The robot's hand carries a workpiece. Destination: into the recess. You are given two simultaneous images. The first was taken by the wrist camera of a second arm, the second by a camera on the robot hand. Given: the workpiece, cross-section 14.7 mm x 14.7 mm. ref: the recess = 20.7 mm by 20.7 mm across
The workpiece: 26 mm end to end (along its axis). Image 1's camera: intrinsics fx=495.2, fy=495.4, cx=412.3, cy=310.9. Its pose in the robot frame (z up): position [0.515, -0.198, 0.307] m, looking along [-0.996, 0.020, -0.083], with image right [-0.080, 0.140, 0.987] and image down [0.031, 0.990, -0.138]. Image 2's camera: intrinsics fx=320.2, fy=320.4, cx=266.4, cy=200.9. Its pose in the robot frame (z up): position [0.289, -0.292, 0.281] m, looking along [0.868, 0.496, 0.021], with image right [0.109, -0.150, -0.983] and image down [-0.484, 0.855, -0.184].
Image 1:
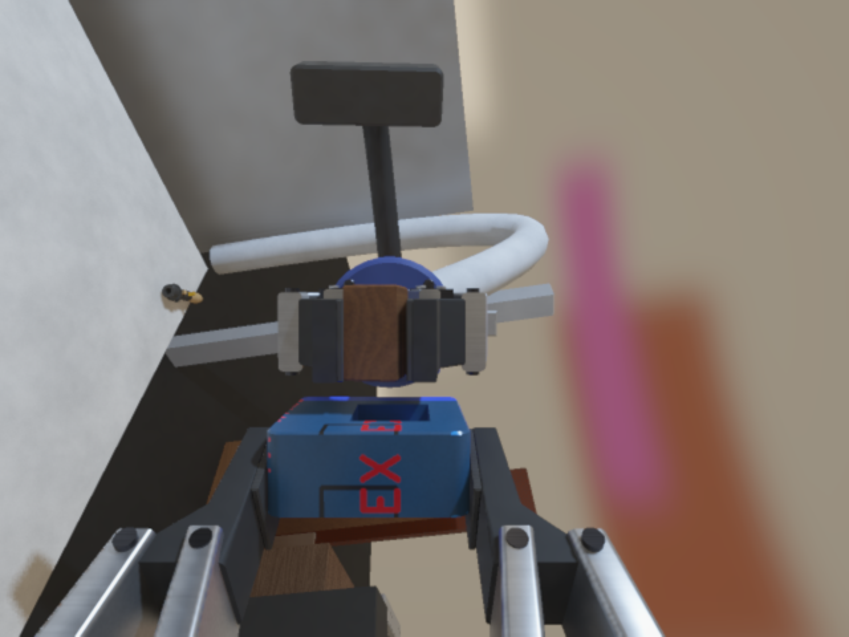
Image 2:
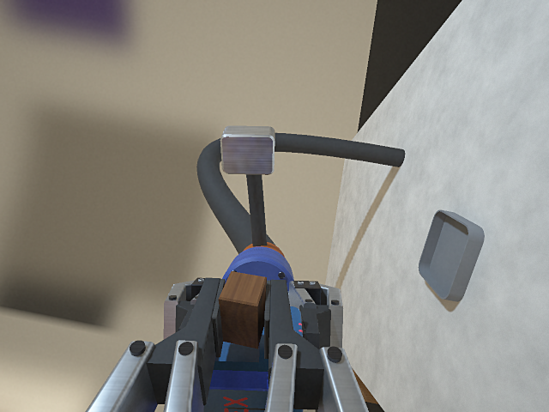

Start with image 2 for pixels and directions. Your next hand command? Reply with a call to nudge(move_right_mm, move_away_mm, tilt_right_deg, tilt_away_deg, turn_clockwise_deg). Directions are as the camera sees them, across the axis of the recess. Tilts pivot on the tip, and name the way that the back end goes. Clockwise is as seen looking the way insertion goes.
nudge(-3.9, 2.8, 0, 2, -11)
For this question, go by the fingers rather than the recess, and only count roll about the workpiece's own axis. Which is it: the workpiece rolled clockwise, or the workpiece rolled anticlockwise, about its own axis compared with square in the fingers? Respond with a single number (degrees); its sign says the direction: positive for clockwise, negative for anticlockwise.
11
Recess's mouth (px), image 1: [391, 412]
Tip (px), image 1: [376, 378]
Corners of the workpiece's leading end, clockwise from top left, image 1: [345, 380], [360, 374], [405, 376], [394, 382]
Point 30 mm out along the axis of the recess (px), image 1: [391, 303]
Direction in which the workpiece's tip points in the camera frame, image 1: [0.00, 1.00, -0.01]
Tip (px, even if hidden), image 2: [245, 330]
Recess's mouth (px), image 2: [236, 339]
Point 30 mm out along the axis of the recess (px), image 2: [233, 289]
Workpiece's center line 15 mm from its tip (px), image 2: [244, 306]
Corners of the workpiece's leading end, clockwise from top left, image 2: [234, 314], [264, 320], [256, 348], [224, 341]
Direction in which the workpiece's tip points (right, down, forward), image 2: [-0.01, 0.85, 0.52]
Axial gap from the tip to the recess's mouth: 8.9 mm
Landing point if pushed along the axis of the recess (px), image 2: [245, 344]
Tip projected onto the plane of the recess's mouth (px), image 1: [376, 410]
